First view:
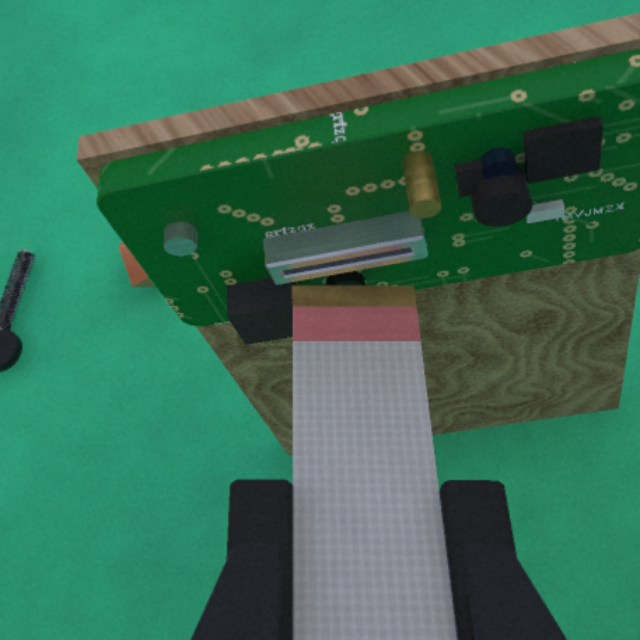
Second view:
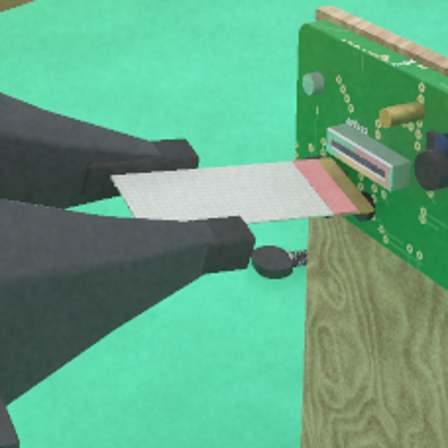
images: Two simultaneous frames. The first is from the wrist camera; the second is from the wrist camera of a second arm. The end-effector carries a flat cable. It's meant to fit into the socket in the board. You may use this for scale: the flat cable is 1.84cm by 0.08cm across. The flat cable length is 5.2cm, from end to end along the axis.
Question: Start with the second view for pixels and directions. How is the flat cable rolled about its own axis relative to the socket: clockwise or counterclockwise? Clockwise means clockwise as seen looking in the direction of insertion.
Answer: Clockwise
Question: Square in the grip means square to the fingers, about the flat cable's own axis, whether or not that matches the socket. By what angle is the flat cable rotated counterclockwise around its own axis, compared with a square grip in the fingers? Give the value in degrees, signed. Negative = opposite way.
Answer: 0
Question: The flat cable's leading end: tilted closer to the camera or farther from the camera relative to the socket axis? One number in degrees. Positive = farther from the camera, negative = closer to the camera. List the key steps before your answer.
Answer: If it were straight, the flat cable would be seen about 58° from end-on
It's seen about 56° from end-on
Its rear end leans 58 - 56 = 2° closer to the camera, so its leading end points farther from the camera
Final answer: 2
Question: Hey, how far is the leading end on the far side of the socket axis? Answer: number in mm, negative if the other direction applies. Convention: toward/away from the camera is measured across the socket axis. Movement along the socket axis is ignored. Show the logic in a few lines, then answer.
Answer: The second view: leading end at [351, 184], socket at [356, 158]
The first view: leading end at [352, 287], socket at [346, 262]
Let g be the gap along the axis, d the offset away from the second view's camera, and s the offset downward in the second view
s ≈ 5.0 mm
In the second view it looks 2.2 mm out along the axis: 0.84 g + 0.54 d - 0.01 s = 2.2
In the first view it looks 0.5 mm across the axis (right is positive): -0.8 d + 0.6 s = 0.5
Solving: g = 0.7 mm, d = 3.1 mm
Final answer: 3.1
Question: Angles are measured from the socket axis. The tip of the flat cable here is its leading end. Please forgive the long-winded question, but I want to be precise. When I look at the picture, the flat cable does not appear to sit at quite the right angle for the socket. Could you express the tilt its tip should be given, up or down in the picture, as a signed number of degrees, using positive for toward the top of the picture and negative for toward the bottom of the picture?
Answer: +7°
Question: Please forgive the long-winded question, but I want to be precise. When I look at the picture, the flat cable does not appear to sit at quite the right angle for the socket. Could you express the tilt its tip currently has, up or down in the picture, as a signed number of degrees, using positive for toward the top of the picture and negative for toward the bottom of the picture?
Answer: -7°
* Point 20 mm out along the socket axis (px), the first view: [361, 389]
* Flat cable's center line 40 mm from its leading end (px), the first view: [369, 549]
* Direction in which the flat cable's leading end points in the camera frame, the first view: [0.01, -0.74, 0.67]
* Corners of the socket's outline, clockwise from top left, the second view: [331, 139], [384, 172], [383, 179], [331, 146]
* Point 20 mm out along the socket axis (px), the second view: [275, 178]
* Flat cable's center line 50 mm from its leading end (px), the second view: [136, 203]
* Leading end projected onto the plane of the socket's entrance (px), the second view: [354, 183]
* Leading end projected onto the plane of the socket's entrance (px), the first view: [352, 282]
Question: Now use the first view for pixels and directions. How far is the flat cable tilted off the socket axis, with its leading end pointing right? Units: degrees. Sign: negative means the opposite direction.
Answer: 2
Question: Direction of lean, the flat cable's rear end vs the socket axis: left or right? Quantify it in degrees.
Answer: Left, 2 degrees
